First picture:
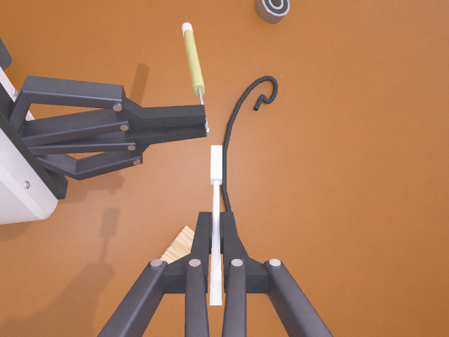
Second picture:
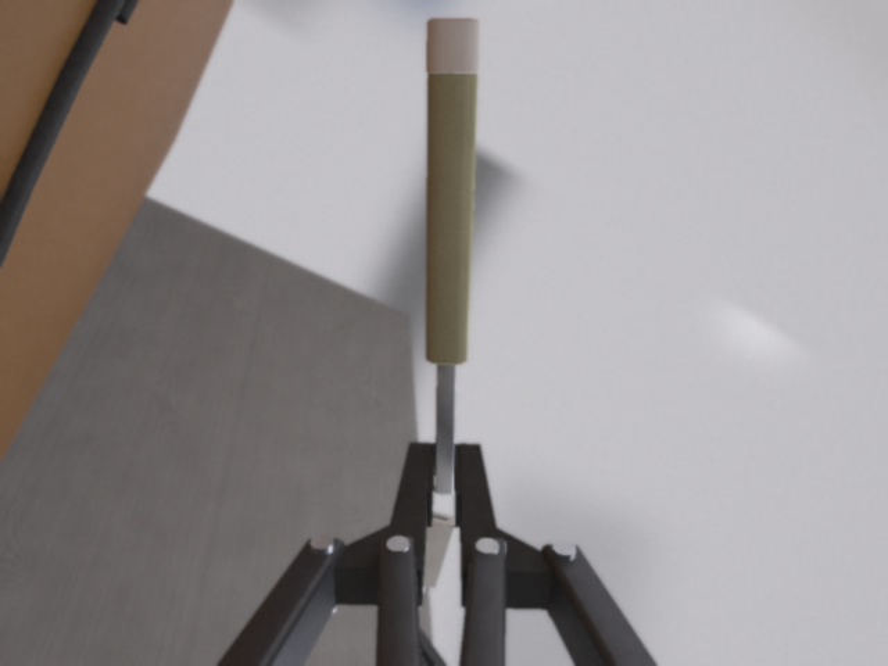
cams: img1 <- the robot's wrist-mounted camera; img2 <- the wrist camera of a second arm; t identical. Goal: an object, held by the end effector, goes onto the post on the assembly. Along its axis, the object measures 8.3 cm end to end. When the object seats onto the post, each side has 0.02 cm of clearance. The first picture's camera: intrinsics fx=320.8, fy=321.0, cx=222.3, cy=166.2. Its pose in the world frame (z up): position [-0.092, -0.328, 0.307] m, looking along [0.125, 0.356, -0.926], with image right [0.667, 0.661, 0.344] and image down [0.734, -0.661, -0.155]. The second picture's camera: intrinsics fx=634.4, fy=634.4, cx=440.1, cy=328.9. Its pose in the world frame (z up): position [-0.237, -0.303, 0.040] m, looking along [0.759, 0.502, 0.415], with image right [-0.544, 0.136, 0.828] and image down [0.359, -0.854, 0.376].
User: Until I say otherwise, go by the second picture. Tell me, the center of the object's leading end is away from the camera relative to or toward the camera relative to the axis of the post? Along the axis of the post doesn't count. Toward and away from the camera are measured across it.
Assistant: Away

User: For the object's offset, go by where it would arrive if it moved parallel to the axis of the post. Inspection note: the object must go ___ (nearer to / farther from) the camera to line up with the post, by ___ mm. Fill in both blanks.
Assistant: Nearer to, 3.3 mm

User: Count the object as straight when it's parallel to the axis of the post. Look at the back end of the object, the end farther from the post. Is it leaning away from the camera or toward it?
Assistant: Toward it

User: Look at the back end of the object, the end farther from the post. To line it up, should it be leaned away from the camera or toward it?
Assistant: Away

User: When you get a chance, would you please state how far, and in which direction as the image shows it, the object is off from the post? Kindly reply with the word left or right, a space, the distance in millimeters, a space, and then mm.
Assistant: left 1.4 mm

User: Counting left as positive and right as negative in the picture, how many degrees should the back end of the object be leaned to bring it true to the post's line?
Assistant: -15°

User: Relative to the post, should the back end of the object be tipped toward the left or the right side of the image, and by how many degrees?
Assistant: Toward the right side, 15 degrees
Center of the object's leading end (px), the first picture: (216, 148)
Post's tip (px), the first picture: (208, 134)
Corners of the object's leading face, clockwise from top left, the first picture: (210, 144), (221, 144), (221, 152), (211, 152)
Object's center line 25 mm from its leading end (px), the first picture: (216, 189)
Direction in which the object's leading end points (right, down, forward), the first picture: [0.00, -0.92, 0.38]
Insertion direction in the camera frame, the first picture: [-0.17, -0.79, 0.59]
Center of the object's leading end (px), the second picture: (438, 517)
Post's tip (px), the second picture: (443, 493)
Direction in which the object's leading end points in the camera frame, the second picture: [0.27, -0.94, -0.19]
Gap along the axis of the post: 10.6 mm
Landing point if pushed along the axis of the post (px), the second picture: (439, 486)
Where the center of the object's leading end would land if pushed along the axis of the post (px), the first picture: (213, 135)
